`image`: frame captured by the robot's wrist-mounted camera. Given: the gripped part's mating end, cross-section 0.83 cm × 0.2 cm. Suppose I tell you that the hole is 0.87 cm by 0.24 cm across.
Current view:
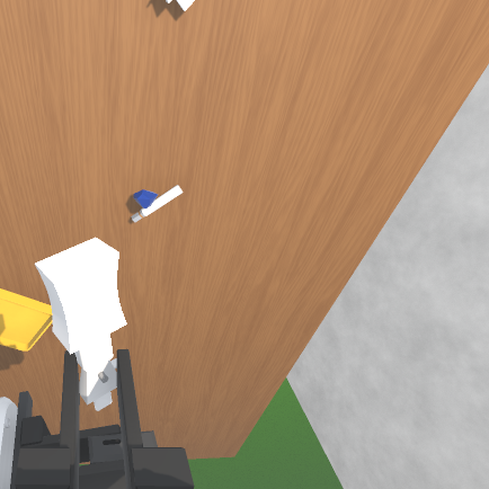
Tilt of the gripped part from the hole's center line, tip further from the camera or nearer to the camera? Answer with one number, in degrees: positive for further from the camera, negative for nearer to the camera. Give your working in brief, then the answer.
If it were straight, the gripped part would be seen about 35° from end-on
It's seen about 35° from end-on
Its rear end leans 35 - 35 = 0°
So: 0
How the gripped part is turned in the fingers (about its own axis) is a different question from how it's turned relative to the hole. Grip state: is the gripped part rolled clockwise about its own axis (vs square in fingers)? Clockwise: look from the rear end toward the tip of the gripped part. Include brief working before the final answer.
Across its tip, its midline runs from [96, 410] to [111, 401]
Square in the fingers, that would run from [94, 406] to [112, 404]
So it's rolled about 31° anticlockwise
So: no
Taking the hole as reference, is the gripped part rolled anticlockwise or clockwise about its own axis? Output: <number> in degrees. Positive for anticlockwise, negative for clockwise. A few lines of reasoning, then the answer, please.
Across its tip, its midline runs from [96, 410] to [111, 401]
Matched to the hole, that would run from [94, 406] to [112, 404]
So it's rolled about 27° anticlockwise
So: 27
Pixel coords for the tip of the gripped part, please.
[103, 405]
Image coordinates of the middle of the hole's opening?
[111, 442]
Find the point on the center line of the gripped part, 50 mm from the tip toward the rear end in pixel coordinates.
[87, 318]
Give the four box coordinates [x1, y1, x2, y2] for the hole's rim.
[102, 439, 120, 445]
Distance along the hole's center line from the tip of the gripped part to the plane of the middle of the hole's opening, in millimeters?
28.0 mm
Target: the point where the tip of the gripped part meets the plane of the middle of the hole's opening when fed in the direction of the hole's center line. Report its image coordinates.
[107, 442]
